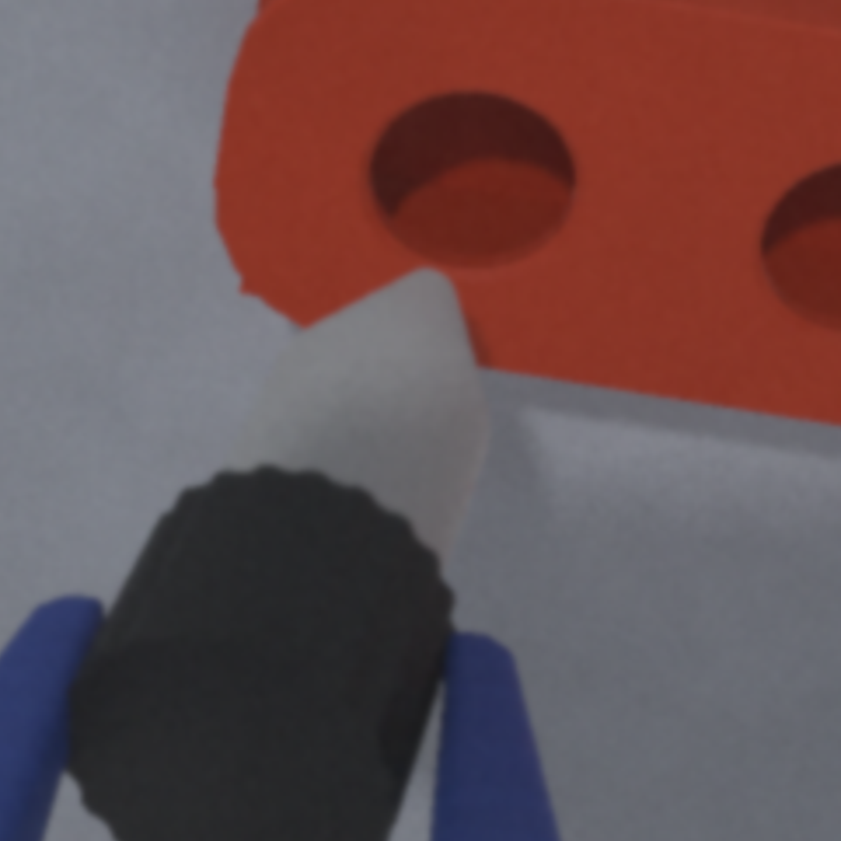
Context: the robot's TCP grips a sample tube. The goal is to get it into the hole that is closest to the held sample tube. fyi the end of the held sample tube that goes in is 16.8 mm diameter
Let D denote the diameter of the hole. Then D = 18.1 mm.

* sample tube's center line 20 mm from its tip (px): (359, 456)
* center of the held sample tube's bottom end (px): (429, 291)
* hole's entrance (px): (471, 187)
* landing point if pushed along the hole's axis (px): (442, 180)
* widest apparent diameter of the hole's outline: 209 px
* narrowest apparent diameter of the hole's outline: 176 px
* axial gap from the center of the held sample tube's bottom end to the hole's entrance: 16.0 mm
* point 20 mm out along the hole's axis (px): (458, 329)
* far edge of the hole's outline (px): (462, 273)
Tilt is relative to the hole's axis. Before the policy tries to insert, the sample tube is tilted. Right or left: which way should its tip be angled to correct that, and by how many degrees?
Left, 10 degrees
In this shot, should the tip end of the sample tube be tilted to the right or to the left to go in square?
It should be tilted to the left.
